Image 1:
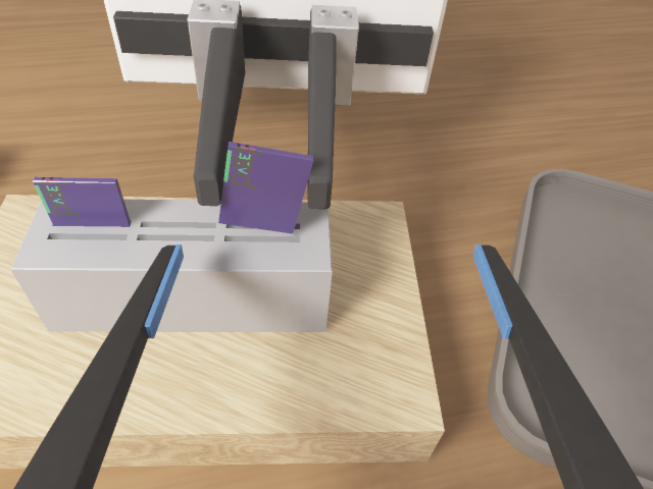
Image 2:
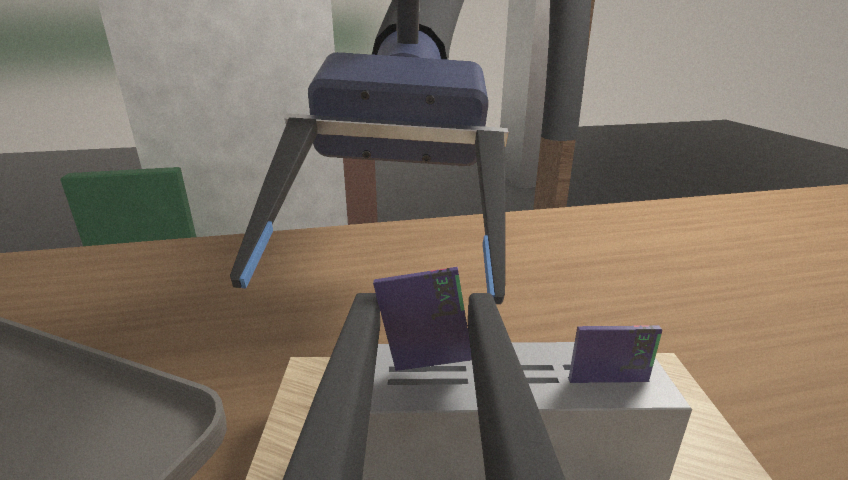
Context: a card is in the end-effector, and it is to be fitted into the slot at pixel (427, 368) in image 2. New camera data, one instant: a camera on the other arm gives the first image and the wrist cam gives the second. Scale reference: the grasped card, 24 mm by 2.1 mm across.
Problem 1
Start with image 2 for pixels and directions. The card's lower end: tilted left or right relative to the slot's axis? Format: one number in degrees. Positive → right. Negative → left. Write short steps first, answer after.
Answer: Lower end at [434, 363]
30 mm back along its center line: [416, 280]
If it were straight, that would be at [435, 279]
The difference has a component of 18.5 px left
At about 3.56 px/mm, that's 18.5 / 3.56 = 5.2 mm
Its back end leans asin(5.2 / 30) = 10° that way, so its lower end points right
=> 10
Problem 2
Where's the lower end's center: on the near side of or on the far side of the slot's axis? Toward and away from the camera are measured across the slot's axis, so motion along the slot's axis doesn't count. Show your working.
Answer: Image 2: lower end at [434, 363], slot at [427, 368]
Image 1: lower end at [256, 226], slot at [262, 238]
Let g be the gap along the axis, d the offset away from image 2's camera, and s the offset to the right in image 2
s ≈ 2.0 mm
In image 2 it looks 1.5 mm out along the axis: 0.76 g + 0.65 d - 0.01 s = 1.5
In image 1 it looks 4.0 mm out along the axis: 0.66 g - 0.74 d + 0.08 s = 4.0
Solving: g = 3.7 mm, d = -1.9 mm
=> Near side
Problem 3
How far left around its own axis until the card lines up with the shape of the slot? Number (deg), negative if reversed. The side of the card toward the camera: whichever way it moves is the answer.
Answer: -1
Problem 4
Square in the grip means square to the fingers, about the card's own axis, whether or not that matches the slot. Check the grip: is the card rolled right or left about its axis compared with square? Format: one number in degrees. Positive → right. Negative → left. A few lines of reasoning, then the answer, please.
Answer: Across its lower end, its midline runs from [395, 369] to [472, 358]
Square in the fingers, that would run from [395, 369] to [472, 358]
So it's rolled about 0°
=> 0
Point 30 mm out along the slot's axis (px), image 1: [259, 169]
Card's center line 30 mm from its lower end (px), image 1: [270, 156]
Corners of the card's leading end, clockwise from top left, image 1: [219, 218], [292, 229], [292, 234], [218, 223]
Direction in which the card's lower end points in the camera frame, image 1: [-0.23, 0.64, 0.73]
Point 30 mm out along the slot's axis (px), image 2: [427, 286]
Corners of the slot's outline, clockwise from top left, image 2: [388, 366], [465, 365], [466, 371], [388, 372]
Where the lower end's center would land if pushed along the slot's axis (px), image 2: [433, 373]
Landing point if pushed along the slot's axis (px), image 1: [256, 234]
